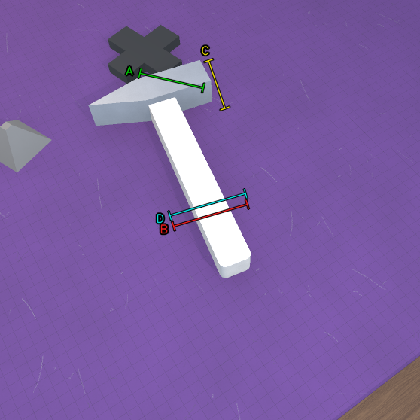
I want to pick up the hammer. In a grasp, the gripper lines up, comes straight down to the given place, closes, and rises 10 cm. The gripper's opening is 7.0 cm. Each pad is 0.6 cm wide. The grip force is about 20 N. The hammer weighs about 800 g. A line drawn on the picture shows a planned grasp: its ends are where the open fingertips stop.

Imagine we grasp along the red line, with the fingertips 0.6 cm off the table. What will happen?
It swings in the fingers, since they grip too far from its center of mass.
